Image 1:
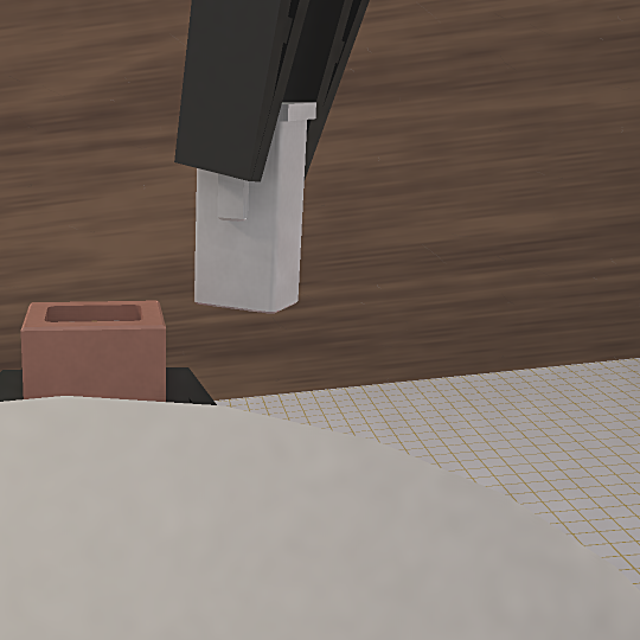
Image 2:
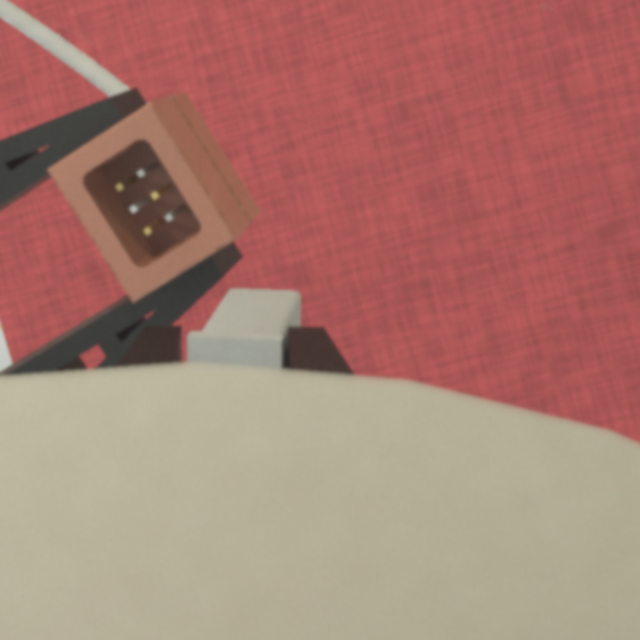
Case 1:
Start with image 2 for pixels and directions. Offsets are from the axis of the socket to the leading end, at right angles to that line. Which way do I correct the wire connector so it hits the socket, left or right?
left
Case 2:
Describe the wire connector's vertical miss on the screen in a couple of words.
Too far down
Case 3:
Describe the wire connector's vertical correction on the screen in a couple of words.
Move it up
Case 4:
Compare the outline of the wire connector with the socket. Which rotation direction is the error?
Clockwise
